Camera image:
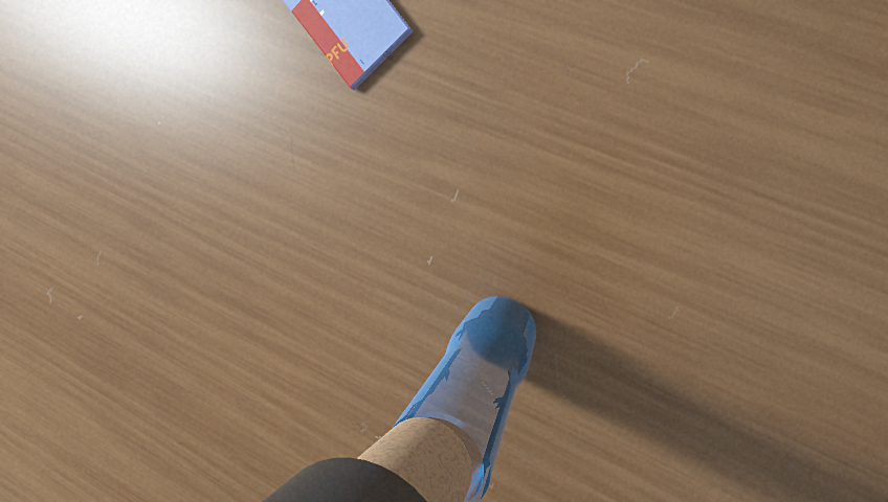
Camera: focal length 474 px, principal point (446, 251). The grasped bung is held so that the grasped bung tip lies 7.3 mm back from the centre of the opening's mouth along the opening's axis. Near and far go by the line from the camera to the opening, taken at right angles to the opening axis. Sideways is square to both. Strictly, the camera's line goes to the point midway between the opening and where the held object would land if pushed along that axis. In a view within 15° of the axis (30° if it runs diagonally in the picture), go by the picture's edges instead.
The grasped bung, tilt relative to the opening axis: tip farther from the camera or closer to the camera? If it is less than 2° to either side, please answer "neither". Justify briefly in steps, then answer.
If it were straight, the grasped bung would be seen about 38° from end-on
It's seen about 31° from end-on
Its tail end leans 38 - 31 = 7° closer to the camera, so its tip points farther from the camera
Answer: Farther

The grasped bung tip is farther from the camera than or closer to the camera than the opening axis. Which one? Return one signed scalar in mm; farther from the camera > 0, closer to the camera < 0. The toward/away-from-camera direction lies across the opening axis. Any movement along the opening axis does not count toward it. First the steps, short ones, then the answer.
Tip at (425, 465), opening at (435, 463)
Gap along the axis ≈ 7.3 mm
Pushed straight in, it lands at (436, 444)
Its miss has a component of 16.7 px closer to the camera
Scale that way ≈ 4.26 px/mm
Offset = 16.7 / 4.26 = 3.9 mm
Answer: -3.9

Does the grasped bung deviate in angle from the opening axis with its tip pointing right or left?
Right

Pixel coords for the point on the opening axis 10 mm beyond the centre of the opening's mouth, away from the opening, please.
(420, 495)

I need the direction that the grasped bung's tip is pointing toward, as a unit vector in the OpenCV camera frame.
[0.28, -0.02, 0.96]

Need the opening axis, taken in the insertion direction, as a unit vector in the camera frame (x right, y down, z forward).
[0.26, -0.16, 0.95]

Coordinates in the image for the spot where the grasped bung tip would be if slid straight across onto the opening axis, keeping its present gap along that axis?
(424, 485)

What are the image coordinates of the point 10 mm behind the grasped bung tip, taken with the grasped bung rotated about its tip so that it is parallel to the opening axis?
(406, 500)
